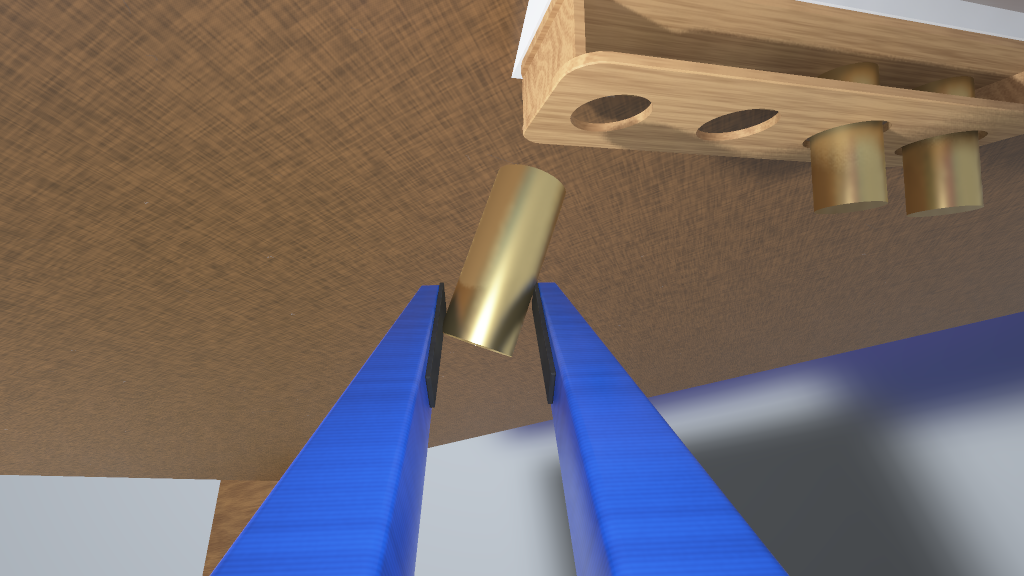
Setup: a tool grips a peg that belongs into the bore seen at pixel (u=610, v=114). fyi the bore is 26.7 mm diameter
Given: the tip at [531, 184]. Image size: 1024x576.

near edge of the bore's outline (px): [614, 95]
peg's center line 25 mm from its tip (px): [505, 258]
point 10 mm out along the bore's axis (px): [611, 144]
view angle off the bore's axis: 66.1 deg
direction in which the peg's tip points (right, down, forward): [0.32, -0.93, 0.18]
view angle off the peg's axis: 65.2 deg
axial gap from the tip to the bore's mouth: 25.8 mm
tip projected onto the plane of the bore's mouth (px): [529, 102]
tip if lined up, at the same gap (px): [613, 191]

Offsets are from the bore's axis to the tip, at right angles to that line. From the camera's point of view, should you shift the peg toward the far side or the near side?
The far side

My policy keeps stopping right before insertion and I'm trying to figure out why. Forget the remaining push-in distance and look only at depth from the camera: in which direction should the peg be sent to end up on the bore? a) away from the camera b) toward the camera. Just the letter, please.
a

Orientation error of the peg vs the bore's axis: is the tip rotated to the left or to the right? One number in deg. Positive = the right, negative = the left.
18.3

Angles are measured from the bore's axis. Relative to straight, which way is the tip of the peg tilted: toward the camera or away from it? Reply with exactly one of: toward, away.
away

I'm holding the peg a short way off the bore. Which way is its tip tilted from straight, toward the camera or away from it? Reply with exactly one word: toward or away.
away
